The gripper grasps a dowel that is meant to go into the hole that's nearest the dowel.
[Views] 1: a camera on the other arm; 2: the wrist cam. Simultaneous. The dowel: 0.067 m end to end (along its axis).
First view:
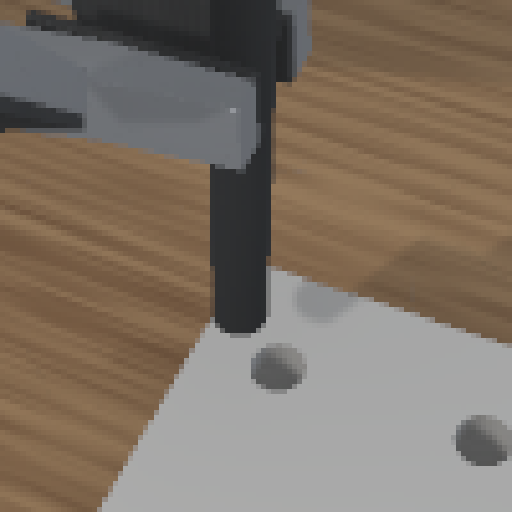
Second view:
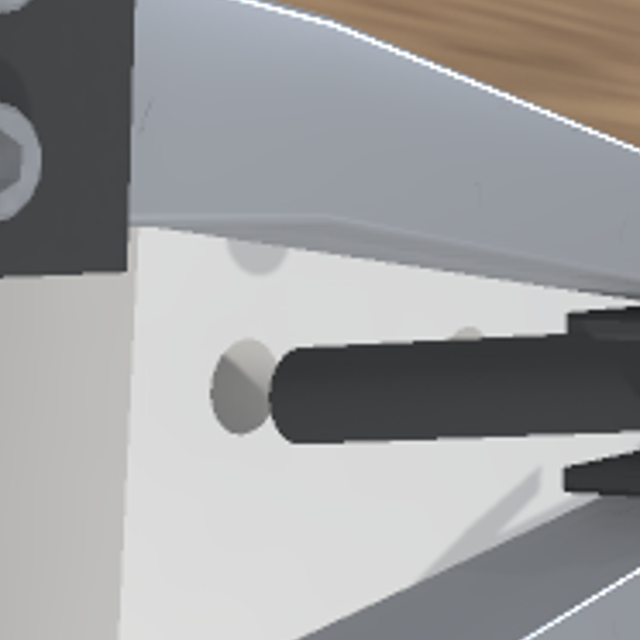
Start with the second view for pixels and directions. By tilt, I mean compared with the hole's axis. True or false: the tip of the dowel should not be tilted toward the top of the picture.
False

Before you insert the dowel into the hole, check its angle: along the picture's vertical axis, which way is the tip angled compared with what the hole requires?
Down

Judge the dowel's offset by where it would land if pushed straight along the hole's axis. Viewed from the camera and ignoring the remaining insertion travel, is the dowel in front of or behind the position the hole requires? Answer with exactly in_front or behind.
in_front

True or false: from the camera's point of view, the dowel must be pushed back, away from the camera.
True

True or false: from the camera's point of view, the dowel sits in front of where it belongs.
True

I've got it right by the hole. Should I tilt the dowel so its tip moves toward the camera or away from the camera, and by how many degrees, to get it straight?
Tip away from the camera, 2°

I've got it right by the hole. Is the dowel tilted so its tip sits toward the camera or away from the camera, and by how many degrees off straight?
Tip toward the camera, 2°

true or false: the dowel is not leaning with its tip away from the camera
true
